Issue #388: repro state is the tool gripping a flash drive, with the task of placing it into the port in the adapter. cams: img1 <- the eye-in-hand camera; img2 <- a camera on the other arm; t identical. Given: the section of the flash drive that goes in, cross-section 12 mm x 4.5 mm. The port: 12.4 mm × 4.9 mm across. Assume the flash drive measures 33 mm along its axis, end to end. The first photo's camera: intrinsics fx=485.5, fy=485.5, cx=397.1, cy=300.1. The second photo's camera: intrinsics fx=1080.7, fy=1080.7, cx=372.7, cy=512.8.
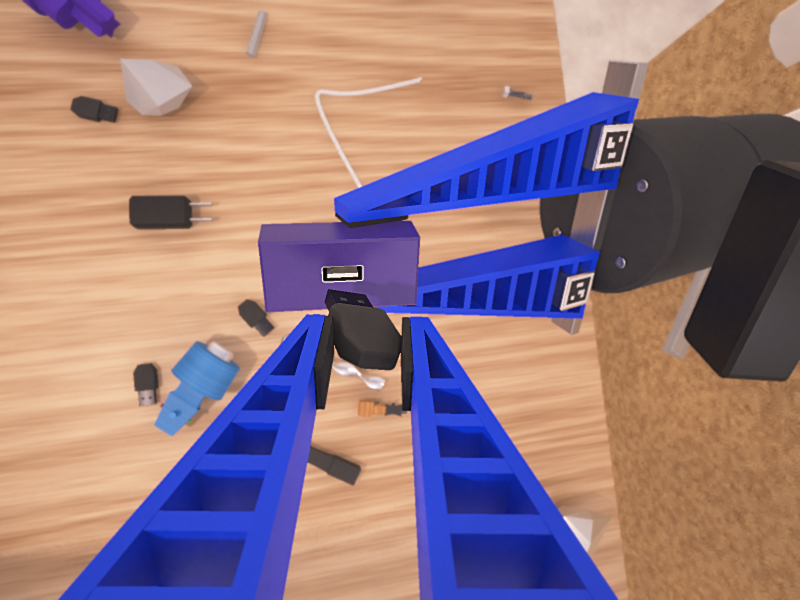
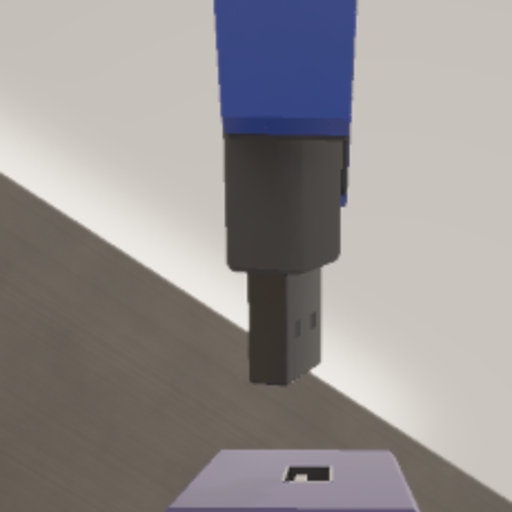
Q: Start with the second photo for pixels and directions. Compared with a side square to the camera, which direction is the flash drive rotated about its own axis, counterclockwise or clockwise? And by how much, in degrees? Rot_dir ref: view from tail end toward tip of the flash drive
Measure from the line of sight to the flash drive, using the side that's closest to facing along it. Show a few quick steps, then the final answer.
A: Across its tip, its midline runs from (267, 372) to (305, 375)
Square to the camera, that would run from (266, 373) to (306, 373)
So it's rolled about 20° clockwise
Answer: clockwise, 20 degrees
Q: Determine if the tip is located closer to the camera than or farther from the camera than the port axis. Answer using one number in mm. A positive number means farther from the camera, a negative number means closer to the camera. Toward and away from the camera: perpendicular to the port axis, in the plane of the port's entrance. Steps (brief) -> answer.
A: The second photo: tip at (286, 373), port at (308, 473)
The first photo: tip at (345, 298), port at (342, 273)
Let g be the gap along the axis, d the offset away from the second photo's camera, and s the offset to the right in the second photo
s ≈ -2.5 mm
In the second photo it looks 11.3 mm out along the axis: 0.99 g + 0.14 d = 11.3
In the first photo it looks -0.4 mm across the axis (right is positive): -1.0 d + 0.08 s = -0.4
Solving: g = 11.4 mm, d = 0.2 mm
Answer: 0.2
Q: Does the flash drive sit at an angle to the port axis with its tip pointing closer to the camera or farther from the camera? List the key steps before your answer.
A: If it were straight, the flash drive would be seen about 87° from end-on
It's seen about 77° from end-on
Its tail end leans 87 - 77 = 10° closer to the camera, so its tip points farther from the camera
Answer: farther
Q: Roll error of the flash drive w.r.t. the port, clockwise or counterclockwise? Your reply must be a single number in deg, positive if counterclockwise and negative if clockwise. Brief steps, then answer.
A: Across its tip, its midline runs from (267, 372) to (305, 375)
Matched to the port, that would run from (266, 373) to (306, 373)
So it's rolled about 17° clockwise
Answer: -17
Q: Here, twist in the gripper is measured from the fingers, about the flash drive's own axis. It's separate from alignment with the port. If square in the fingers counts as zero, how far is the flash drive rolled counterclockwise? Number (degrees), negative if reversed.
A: -17
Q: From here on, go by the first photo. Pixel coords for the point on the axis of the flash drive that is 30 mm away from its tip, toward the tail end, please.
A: (375, 354)
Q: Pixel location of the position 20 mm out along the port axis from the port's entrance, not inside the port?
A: (347, 305)
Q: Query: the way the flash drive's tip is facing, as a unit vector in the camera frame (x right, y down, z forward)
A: [-0.34, -0.47, 0.82]
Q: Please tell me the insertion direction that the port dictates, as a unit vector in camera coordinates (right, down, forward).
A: [-0.17, -0.49, 0.86]
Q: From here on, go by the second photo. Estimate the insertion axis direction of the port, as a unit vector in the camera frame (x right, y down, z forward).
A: [-0.01, 0.99, 0.17]
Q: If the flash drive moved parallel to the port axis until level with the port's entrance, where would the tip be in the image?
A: (286, 473)
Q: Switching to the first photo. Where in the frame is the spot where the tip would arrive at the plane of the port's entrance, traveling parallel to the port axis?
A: (342, 280)
